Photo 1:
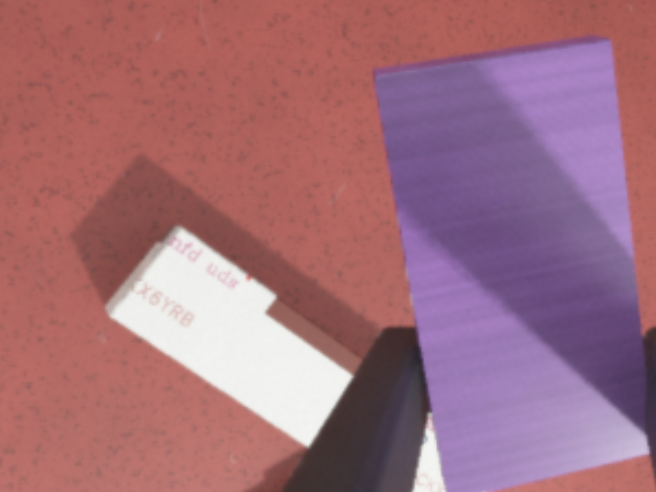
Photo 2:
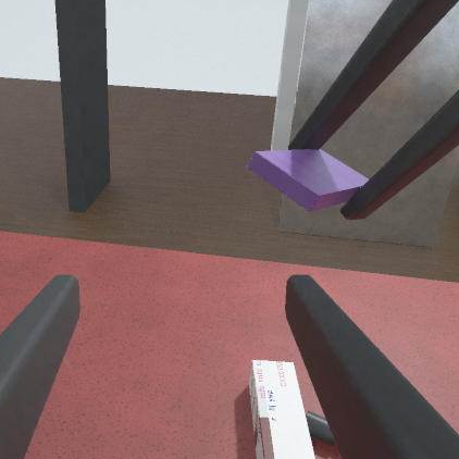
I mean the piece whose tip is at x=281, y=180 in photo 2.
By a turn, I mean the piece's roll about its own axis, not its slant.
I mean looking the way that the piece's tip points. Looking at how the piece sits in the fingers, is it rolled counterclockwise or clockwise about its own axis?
clockwise
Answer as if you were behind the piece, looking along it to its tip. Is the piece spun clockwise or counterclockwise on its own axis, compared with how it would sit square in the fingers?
clockwise
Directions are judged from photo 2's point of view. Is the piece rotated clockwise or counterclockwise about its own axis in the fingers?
counterclockwise
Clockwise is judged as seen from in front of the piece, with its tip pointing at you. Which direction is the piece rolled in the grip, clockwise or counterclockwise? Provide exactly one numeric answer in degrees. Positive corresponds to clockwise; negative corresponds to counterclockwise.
-13
